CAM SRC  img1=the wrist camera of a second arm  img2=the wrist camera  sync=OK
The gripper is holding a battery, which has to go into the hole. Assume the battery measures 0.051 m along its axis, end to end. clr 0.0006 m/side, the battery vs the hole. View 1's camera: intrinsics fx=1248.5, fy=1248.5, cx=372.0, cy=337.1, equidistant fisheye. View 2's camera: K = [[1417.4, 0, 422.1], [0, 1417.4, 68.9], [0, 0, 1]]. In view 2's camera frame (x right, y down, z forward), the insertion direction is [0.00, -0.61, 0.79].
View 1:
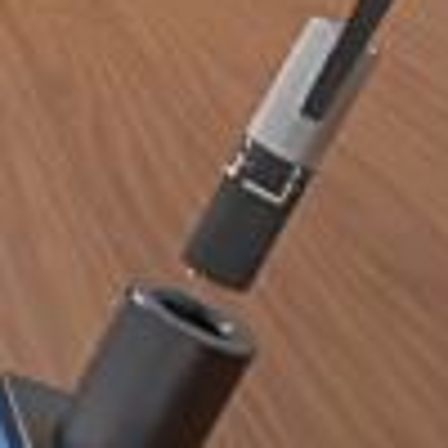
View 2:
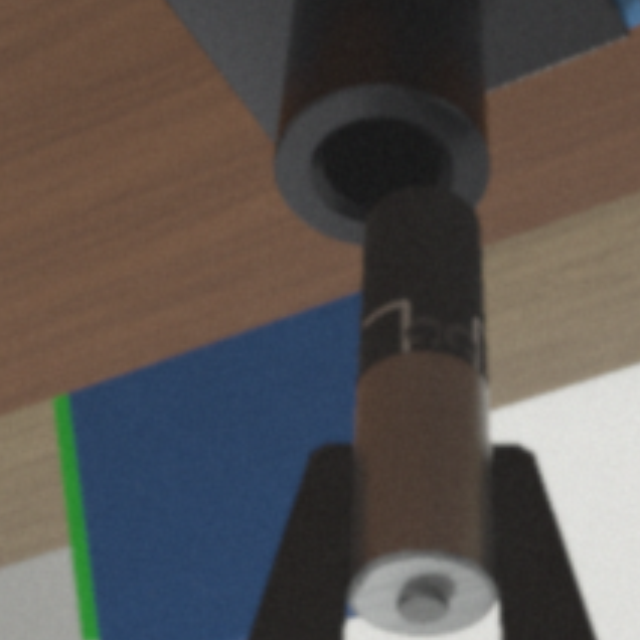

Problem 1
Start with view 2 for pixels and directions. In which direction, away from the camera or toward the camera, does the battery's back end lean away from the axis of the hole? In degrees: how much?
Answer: 0 deg

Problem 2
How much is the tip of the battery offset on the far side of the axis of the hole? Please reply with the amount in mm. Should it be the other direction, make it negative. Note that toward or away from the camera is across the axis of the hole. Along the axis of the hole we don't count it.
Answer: 0.4

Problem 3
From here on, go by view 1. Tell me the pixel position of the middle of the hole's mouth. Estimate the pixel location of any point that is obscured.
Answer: (195, 314)

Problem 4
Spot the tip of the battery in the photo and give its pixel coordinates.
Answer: (213, 274)

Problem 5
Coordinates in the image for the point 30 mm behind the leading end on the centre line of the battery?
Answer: (292, 131)

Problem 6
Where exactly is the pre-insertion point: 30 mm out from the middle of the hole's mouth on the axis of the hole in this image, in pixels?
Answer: (271, 176)

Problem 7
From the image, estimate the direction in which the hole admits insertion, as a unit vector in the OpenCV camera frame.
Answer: [-0.50, 0.84, 0.21]

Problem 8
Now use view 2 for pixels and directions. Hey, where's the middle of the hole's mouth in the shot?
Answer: (381, 172)

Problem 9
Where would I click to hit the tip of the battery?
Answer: (422, 228)

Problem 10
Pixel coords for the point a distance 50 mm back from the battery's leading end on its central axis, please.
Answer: (422, 598)

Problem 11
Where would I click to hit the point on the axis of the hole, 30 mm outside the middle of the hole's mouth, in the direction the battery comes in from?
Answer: (375, 353)

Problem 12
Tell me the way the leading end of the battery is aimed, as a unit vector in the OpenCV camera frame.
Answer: [0.00, -0.61, 0.79]

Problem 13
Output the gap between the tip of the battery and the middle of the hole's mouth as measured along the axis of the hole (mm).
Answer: 9.6 mm

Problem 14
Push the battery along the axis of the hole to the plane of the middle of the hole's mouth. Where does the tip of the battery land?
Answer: (422, 175)

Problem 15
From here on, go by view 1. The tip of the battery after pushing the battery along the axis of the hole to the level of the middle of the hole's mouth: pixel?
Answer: (189, 319)
